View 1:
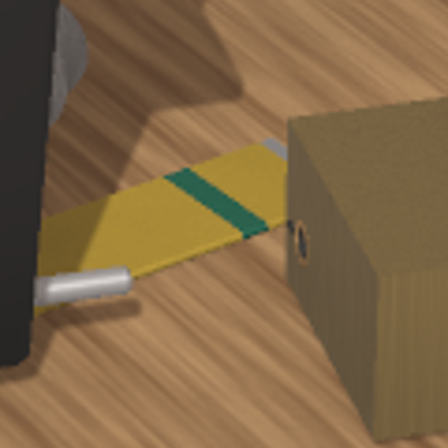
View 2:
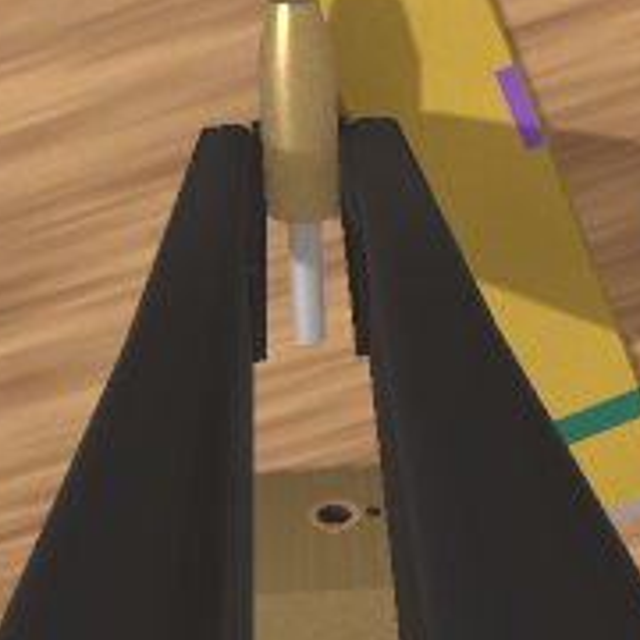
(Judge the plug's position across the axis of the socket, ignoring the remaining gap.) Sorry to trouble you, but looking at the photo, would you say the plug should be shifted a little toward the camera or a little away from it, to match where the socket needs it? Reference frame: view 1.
away
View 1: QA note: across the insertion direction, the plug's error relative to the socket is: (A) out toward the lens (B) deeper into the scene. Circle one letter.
A
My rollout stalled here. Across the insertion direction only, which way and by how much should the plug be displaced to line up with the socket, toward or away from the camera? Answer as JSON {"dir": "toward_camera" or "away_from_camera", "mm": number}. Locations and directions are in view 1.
{"dir": "away_from_camera", "mm": 1.3}
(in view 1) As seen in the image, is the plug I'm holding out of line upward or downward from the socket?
downward
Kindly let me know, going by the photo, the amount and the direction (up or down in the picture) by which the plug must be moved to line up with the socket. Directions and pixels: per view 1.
Up, 1.7 mm
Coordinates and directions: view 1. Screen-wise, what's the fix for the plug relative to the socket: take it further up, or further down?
Take it further up on the screen.
